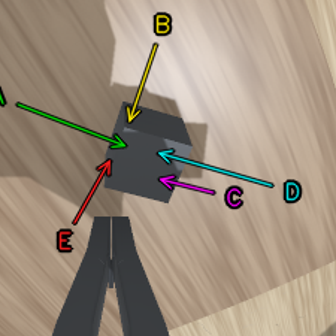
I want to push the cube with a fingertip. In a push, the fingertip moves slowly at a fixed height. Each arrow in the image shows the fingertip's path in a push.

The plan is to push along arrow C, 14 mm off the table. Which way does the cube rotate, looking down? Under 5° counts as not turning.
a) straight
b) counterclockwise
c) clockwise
c
